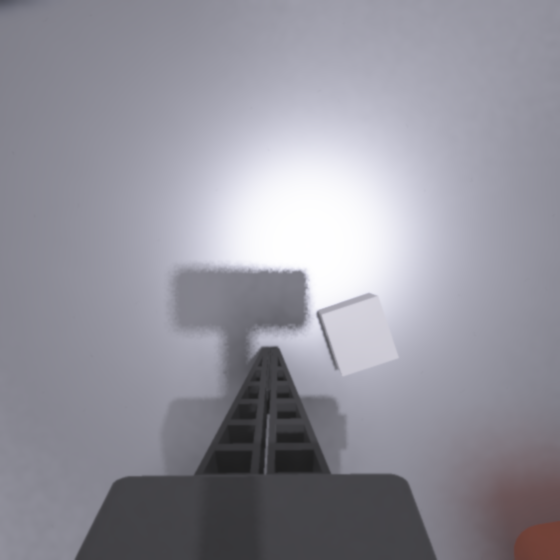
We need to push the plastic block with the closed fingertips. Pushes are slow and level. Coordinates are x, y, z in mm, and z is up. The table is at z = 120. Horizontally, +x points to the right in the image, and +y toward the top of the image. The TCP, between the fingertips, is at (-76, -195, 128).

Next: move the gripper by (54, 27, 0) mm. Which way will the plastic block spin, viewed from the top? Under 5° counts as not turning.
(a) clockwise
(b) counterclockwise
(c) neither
a

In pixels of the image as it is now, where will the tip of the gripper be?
(359, 317)

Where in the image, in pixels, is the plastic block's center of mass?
(356, 332)
